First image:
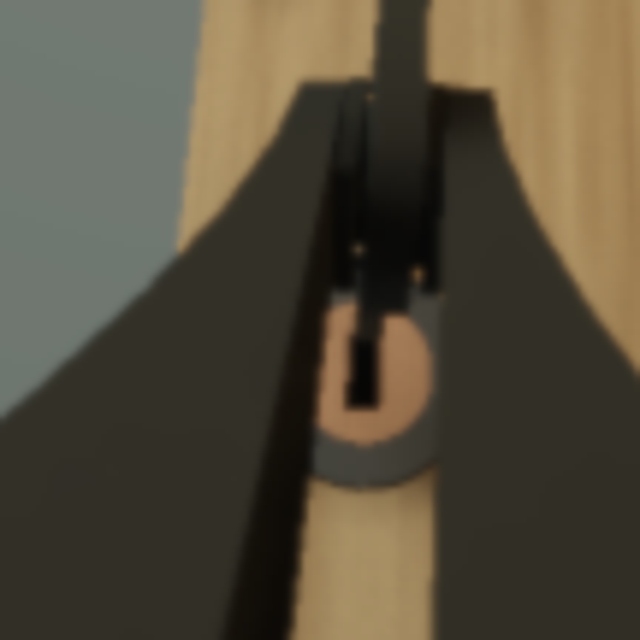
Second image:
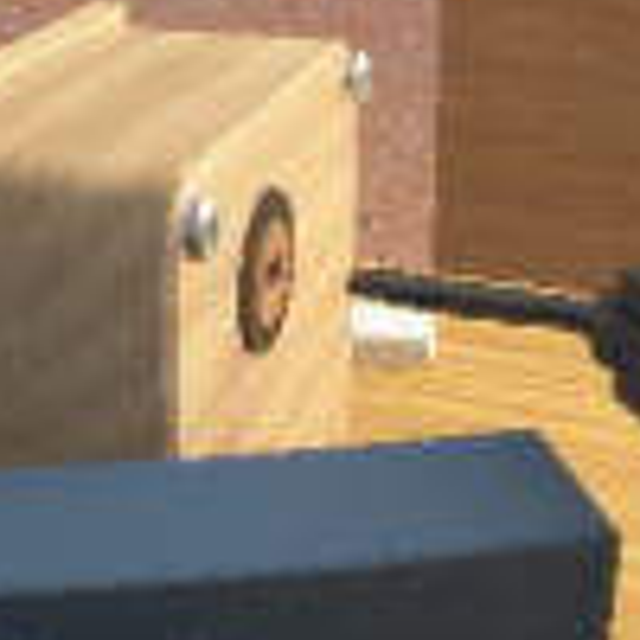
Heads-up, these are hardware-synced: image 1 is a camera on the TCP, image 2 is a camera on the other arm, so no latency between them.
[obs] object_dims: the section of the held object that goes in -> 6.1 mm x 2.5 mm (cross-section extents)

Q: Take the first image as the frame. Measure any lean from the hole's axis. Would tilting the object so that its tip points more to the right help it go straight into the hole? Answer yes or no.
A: yes
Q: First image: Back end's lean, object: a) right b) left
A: a
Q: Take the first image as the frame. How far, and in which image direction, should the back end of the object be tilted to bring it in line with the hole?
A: 4° to the left
